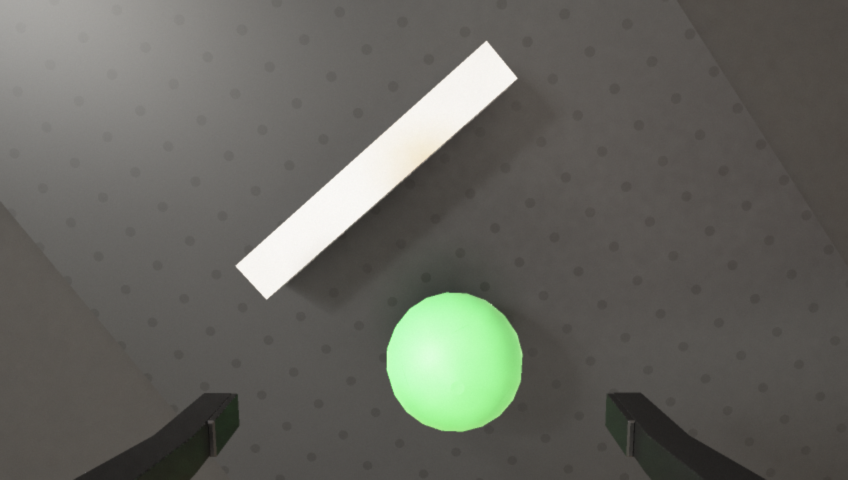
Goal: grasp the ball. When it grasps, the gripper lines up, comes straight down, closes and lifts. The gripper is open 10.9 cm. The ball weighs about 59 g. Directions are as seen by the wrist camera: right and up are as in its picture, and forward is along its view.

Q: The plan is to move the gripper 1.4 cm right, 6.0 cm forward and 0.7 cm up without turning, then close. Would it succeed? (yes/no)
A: yes

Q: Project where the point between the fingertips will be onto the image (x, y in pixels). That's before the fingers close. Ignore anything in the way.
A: (455, 346)

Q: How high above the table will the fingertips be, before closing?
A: 3.5 cm

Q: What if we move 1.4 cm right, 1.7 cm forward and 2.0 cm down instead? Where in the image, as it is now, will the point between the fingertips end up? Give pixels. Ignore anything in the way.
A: (463, 452)

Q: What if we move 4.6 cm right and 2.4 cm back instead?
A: (603, 439)

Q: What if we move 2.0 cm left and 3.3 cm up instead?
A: (354, 296)

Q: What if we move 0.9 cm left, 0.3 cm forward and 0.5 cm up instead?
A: (392, 389)

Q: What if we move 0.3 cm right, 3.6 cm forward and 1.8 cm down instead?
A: (431, 427)

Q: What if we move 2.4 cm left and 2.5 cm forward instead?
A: (351, 386)

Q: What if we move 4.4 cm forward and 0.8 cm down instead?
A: (422, 392)
